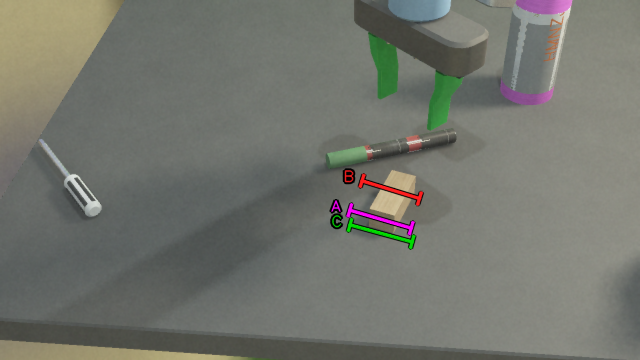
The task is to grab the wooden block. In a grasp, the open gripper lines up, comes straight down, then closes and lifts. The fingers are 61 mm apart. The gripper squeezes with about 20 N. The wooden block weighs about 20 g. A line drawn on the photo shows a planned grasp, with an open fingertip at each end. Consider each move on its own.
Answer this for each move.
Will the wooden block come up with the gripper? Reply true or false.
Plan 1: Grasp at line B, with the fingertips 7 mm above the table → true
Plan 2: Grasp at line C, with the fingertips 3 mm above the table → true
